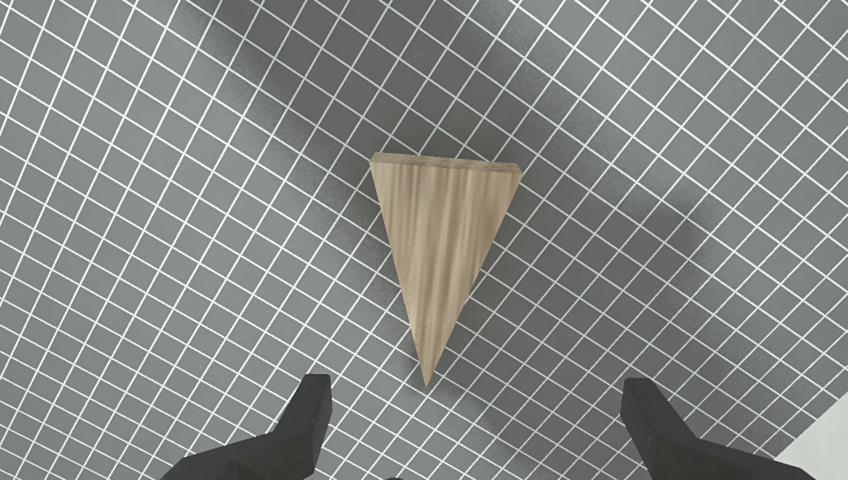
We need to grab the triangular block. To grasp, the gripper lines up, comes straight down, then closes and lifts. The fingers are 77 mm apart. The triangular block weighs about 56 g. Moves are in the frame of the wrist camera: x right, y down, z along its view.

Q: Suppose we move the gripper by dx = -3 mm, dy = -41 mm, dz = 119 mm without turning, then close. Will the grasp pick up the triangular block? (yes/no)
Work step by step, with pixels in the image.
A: Open fingertips: (366, 240) and (527, 241)
Their height above the table: 10 mm
Way in: clear.
The fingers overlap it by 15 mm from their tips.
Width at the pads: 47 mm
Once gripped, the pads press on it about 15° from head-on.
Weight: about 56 g
Center of mass: (438, 239), 1 mm horizontally from the middle of where it's gripped
The pads can hold that.
Answer: yes

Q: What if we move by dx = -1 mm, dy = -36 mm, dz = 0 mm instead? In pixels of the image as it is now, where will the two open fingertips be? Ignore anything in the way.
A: (328, 257) and (618, 259)

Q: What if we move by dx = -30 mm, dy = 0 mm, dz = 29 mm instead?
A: (254, 368) and (495, 371)

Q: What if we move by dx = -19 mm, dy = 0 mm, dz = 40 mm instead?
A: (295, 361) and (523, 364)
